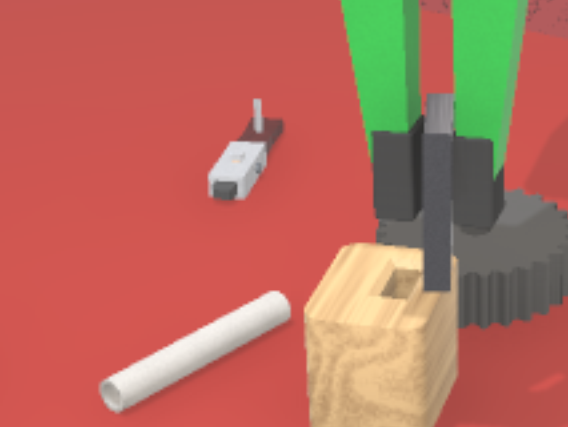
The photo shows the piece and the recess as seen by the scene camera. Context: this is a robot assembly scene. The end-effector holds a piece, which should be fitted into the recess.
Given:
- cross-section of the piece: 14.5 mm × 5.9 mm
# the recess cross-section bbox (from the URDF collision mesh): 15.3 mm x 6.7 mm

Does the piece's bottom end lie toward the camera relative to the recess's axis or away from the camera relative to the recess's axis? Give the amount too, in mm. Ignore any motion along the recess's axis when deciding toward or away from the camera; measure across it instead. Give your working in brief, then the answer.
Lower end at (437, 271), recess at (400, 278)
Gap along the axis ≈ 8.5 mm
Pushed straight in, it lands at (438, 304)
Its miss has a component of 27.2 px toward the camera
Scale that way ≈ 2.17 px/mm
Offset = 27.2 / 2.17 = 12.5 mm
Answer: Toward, 12.5 mm
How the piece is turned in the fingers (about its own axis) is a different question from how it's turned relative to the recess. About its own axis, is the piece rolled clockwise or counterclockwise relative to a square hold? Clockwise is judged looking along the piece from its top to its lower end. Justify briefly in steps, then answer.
Across its lower end, its midline runs from (424, 270) to (451, 271)
Square in the fingers, that would run from (424, 269) to (450, 273)
So it's rolled about 11° counterclockwise
Answer: Counterclockwise
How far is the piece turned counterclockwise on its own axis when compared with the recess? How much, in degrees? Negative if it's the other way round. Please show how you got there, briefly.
Across its lower end, its midline runs from (424, 270) to (451, 271)
Matched to the recess, that would run from (424, 269) to (450, 273)
So it's rolled about 12° counterclockwise
Answer: 12
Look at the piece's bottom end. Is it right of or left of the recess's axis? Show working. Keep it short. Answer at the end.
Lower end at (437, 271), recess at (400, 278)
Gap along the axis ≈ 8.5 mm
Pushed straight in, it lands at (438, 304)
Its miss has a component of 37.3 px right
Scale that way ≈ 4.44 px/mm
Offset = 37.3 / 4.44 = 8.4 mm
Answer: Right
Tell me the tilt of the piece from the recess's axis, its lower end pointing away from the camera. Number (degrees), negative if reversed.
11
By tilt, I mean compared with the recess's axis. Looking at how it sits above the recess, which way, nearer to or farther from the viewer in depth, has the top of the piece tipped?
Toward the viewer
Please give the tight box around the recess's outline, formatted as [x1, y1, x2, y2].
[377, 261, 423, 295]
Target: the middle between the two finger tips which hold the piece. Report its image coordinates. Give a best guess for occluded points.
(439, 213)
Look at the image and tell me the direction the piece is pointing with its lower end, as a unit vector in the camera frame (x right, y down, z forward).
[0.01, 0.73, 0.68]
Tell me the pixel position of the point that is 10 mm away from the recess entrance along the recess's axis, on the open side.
(399, 239)
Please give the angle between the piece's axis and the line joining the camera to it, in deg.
50°
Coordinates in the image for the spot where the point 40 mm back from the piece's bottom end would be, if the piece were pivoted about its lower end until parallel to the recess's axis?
(435, 103)
